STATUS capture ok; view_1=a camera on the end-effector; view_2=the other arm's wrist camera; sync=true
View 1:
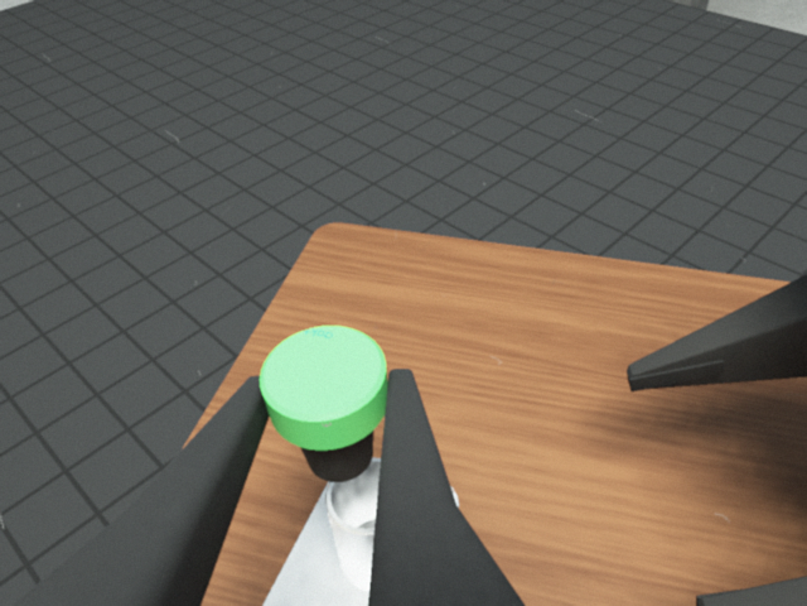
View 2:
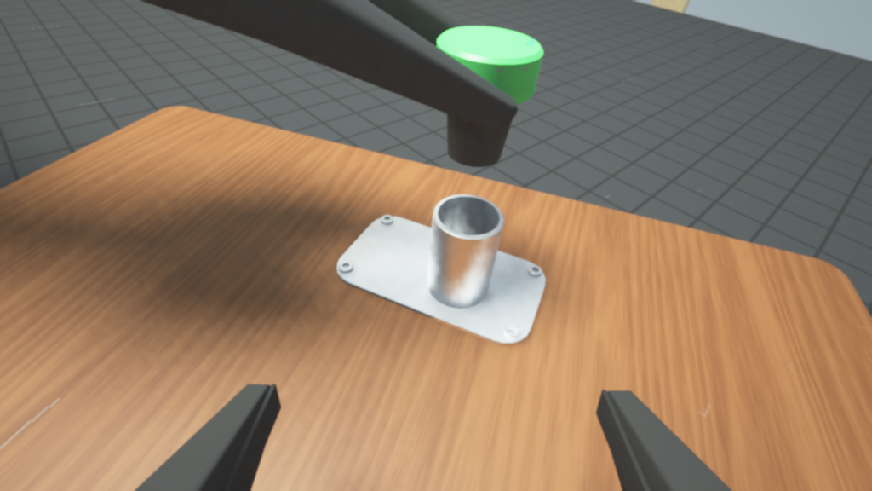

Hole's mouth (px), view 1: [368, 493]
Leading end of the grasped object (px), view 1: [340, 453]
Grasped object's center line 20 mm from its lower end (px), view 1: [329, 402]
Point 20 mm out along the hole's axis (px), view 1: [361, 449]
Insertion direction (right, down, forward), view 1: [0.05, 0.72, 0.69]
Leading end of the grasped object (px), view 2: [473, 152]
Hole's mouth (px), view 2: [468, 214]
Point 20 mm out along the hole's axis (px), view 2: [477, 161]
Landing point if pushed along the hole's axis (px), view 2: [466, 205]
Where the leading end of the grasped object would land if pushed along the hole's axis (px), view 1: [349, 496]
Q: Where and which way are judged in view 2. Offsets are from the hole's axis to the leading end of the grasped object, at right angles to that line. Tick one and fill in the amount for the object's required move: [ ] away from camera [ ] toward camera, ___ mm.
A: Toward camera, 5.0 mm
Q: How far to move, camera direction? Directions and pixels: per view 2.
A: 5.0 mm toward the camera.
